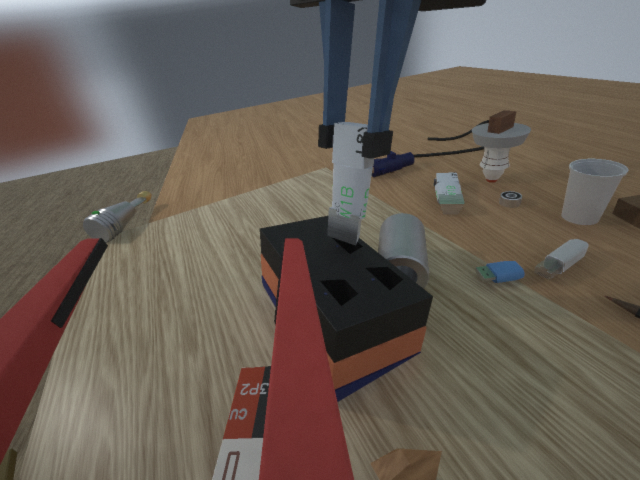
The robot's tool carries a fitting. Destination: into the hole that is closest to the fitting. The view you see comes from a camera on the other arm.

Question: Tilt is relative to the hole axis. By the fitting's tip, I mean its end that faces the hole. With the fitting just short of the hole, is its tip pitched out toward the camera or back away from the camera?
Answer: Out toward the camera
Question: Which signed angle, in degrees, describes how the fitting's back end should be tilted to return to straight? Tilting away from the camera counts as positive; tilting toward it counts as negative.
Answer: -2.1°
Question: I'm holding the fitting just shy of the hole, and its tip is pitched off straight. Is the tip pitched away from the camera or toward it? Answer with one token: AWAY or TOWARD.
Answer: TOWARD
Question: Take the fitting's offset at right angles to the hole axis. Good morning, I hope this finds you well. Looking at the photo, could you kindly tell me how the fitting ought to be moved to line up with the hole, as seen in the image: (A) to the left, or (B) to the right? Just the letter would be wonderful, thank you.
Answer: B
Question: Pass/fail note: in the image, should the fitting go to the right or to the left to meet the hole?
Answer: To the right
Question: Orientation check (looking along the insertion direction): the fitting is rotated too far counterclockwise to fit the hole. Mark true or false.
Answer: True
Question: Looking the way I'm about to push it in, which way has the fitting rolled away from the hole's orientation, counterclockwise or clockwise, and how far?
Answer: Counterclockwise, 27.3°.
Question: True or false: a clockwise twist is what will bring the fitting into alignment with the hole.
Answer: True
